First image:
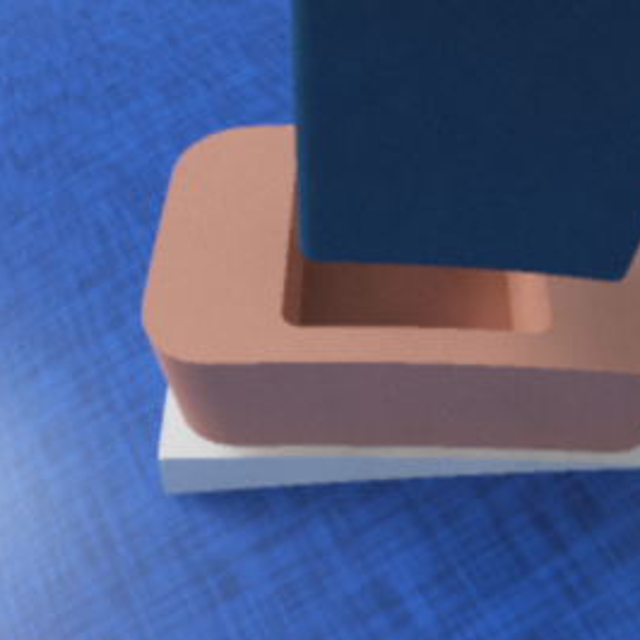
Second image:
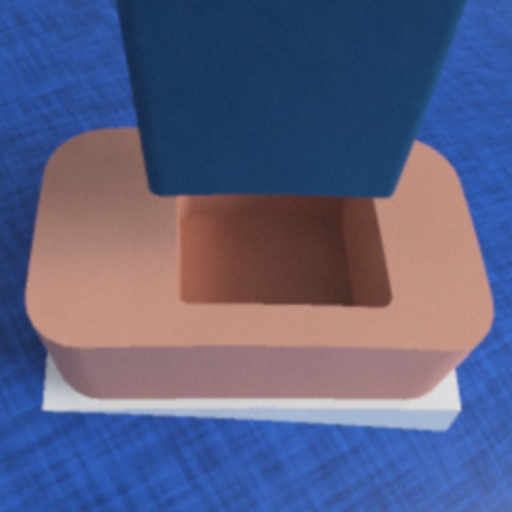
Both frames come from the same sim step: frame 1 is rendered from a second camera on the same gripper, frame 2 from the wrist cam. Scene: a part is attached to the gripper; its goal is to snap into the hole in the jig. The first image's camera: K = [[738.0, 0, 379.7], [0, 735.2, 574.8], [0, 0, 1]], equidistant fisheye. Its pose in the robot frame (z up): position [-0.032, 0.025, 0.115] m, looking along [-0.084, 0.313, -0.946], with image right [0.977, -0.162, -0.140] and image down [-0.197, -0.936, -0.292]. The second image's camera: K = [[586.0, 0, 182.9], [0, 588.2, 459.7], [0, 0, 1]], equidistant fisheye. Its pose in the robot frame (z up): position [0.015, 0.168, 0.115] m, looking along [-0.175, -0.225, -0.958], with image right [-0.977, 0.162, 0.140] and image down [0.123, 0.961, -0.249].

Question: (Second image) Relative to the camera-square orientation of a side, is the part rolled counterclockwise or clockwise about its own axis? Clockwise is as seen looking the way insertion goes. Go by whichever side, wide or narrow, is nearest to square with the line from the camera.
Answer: counterclockwise

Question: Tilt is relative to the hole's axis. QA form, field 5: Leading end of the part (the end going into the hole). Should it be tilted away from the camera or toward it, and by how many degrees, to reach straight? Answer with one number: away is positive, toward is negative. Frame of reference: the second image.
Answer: -2°

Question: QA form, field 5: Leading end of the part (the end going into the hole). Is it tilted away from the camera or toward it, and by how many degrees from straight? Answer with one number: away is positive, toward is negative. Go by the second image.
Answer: 2°

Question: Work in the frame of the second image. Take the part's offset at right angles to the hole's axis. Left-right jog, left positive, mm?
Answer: -5.3 mm

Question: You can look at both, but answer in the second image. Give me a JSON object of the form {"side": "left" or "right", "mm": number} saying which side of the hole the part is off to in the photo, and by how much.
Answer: {"side": "left", "mm": 5.3}

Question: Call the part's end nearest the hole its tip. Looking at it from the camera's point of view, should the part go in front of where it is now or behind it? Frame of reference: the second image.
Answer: front

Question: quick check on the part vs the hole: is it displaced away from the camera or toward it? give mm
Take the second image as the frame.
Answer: away from the camera, 6.4 mm
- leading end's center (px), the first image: [458, 164]
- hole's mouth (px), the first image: [415, 230]
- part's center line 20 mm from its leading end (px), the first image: [482, 31]
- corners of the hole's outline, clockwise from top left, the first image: [297, 151], [524, 159], [553, 333], [280, 327]
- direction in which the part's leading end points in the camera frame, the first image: [-0.06, 0.33, 0.94]
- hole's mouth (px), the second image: [280, 217]
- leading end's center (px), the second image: [265, 110]
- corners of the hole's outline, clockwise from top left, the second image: [177, 144], [362, 151], [394, 308], [176, 304]
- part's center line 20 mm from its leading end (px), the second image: [272, 13]
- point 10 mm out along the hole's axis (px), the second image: [286, 181]
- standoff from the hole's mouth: 20.1 mm
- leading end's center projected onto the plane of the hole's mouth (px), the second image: [256, 187]
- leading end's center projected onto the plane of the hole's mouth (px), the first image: [443, 266]

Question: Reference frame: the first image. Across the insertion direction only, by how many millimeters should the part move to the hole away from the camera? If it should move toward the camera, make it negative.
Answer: +6.8 mm
